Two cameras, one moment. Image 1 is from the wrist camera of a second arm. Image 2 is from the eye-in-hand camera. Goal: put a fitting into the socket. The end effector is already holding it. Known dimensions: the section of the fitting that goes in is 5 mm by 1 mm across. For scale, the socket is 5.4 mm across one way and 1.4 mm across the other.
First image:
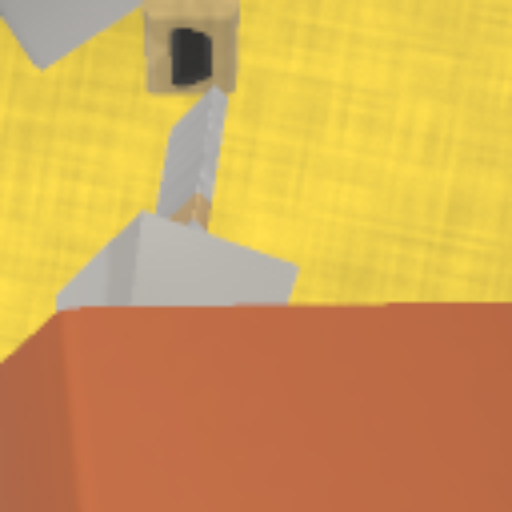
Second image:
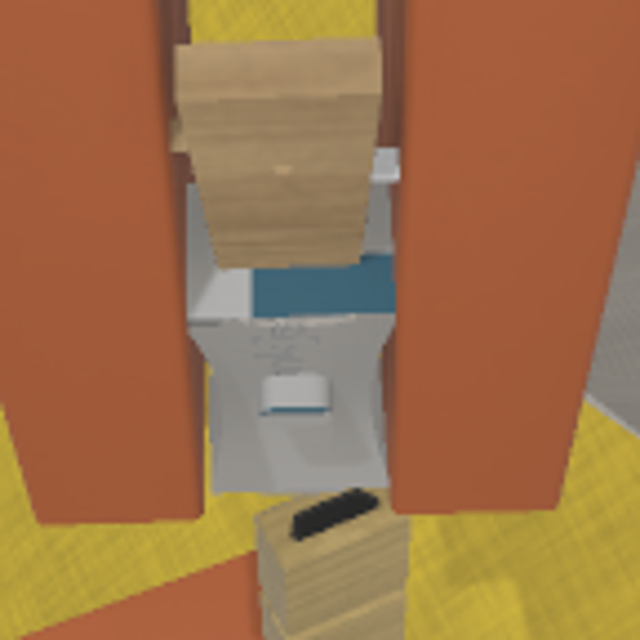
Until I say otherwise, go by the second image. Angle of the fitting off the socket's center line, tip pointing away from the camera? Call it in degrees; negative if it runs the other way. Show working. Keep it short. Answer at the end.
If it were straight, the fitting would be seen about 33° from end-on
It's seen about 22° from end-on
Its back end leans 33 - 22 = 11° closer to the camera, so its tip points farther from the camera
Final answer: 11
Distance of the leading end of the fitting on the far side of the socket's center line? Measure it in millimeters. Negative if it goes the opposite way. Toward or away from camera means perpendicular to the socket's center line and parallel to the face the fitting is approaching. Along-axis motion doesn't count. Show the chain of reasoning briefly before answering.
The second image: tip at [302, 486], socket at [332, 512]
The first image: tip at [201, 110], socket at [191, 57]
Let g be the gap along the axis, d the offset away from the second image's camera, and s the offset to the right in the second image
s ≈ -1.8 mm
In the second image it looks 1.5 mm out along the axis: 0.53 g + 0.85 d + 0.01 s = 1.5
In the first image it looks 2.3 mm out along the axis: 0.89 g + 0.19 d + 0.41 s = 2.3
Solving: g = 3.5 mm, d = -0.4 mm
Final answer: -0.4
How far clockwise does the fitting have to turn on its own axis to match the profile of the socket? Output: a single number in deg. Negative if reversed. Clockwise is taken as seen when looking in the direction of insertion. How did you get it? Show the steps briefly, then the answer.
Across its tip, its midline runs from [260, 488] to [343, 485]
Matched to the socket, that would run from [264, 503] to [339, 469]
So it's rolled about 24° clockwise
Final answer: -24
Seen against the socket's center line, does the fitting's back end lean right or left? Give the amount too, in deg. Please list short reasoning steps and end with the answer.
Tip at [302, 486]
30 mm back along its center line: [286, 217]
If it were straight, that would be at [289, 117]
The difference has a component of 3.8 px left
At about 23.06 px/mm, that's 3.8 / 23.06 = 0.2 mm
Its back end leans asin(0.2 / 30) = 0° that way
Final answer: 0°
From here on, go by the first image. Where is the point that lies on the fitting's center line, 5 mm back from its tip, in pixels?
[183, 216]
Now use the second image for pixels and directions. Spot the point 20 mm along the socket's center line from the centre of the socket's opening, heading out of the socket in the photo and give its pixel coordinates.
[330, 302]
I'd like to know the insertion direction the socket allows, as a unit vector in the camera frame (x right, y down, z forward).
[0.01, 0.54, 0.84]
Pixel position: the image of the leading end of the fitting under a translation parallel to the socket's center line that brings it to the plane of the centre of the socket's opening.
[303, 517]
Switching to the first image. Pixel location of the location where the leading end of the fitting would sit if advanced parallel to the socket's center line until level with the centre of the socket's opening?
[201, 40]
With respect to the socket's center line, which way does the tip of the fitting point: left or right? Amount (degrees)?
right, 9°
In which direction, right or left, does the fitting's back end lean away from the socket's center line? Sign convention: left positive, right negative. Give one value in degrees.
9
